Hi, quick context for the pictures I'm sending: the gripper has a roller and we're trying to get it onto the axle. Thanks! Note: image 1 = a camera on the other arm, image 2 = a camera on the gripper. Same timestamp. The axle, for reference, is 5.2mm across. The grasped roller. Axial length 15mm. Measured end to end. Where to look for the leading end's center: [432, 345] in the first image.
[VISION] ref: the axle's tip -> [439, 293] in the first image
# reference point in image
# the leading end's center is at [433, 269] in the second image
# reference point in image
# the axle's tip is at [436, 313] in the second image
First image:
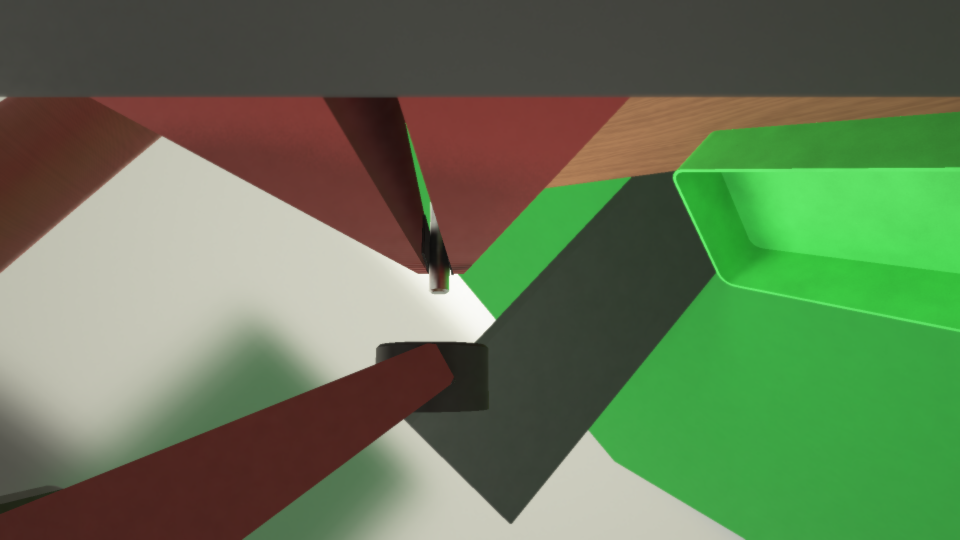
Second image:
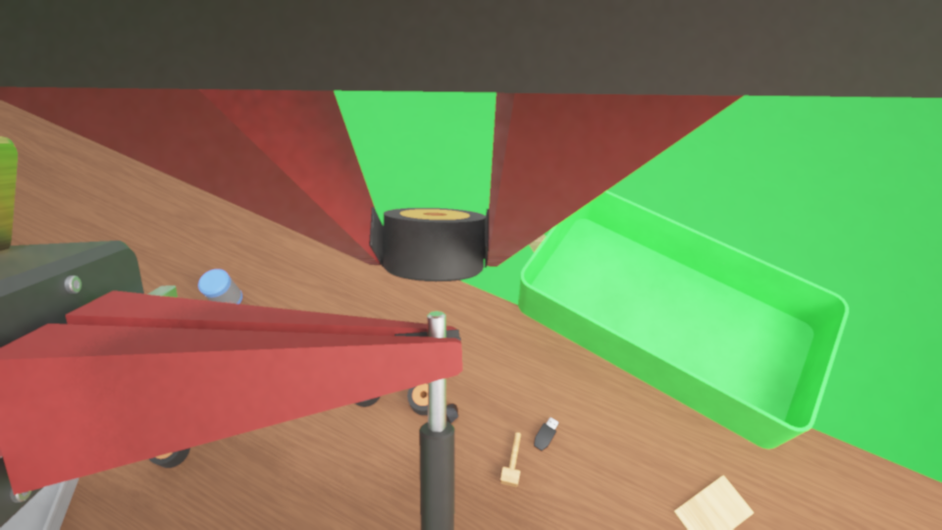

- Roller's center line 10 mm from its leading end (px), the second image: [434, 232]
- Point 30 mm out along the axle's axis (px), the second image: [435, 205]
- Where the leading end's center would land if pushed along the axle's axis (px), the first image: [434, 292]
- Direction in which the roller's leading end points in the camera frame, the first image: [0.00, -0.98, 0.21]
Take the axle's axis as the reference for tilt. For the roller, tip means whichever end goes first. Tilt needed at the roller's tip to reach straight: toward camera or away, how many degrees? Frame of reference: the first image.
Away, 2°
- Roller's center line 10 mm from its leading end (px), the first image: [432, 387]
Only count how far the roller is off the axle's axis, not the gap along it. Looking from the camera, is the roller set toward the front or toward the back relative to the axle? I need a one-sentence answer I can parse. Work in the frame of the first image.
It is set toward the front.
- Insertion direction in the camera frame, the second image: [-0.01, 0.97, 0.24]
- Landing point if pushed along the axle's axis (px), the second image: [433, 315]
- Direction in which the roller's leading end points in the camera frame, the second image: [-0.04, 0.97, 0.23]
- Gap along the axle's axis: 13.0 mm
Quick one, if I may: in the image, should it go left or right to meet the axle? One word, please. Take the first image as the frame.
right
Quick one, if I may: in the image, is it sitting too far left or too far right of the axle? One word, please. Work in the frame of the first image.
left
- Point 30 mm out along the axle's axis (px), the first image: [436, 418]
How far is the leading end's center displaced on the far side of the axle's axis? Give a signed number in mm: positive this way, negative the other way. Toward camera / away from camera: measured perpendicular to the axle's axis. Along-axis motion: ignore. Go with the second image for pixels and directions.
-1.2
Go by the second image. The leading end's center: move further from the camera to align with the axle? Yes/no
Yes
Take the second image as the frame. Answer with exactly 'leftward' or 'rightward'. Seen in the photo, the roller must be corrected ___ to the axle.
rightward
